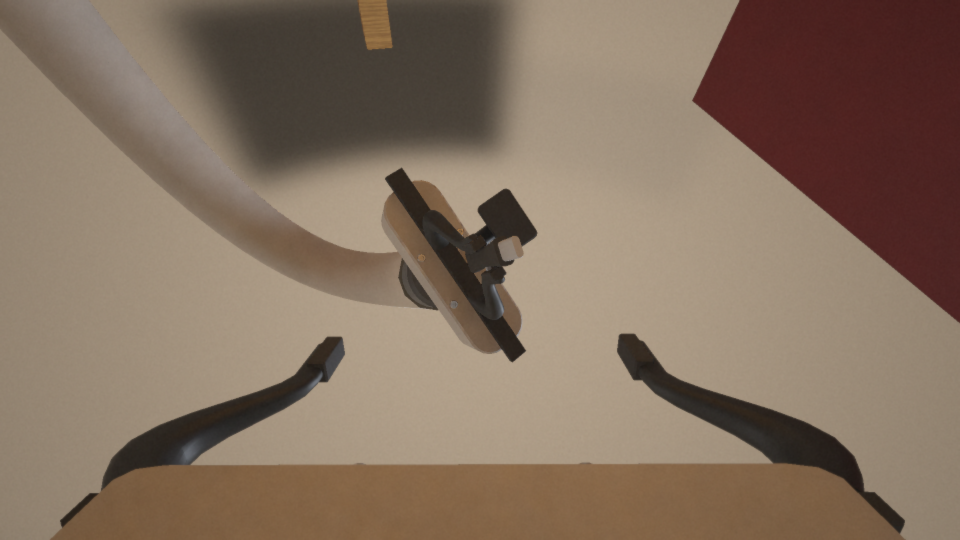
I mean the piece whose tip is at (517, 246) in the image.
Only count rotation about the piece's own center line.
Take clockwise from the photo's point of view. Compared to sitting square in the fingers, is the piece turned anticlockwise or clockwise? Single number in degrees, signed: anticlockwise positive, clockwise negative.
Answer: -16
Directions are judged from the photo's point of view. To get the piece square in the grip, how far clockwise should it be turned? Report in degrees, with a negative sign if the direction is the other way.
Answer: -16
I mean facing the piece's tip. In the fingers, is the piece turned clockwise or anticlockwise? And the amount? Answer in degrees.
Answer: 16° clockwise
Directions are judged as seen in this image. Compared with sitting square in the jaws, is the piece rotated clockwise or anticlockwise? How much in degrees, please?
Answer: 16° clockwise
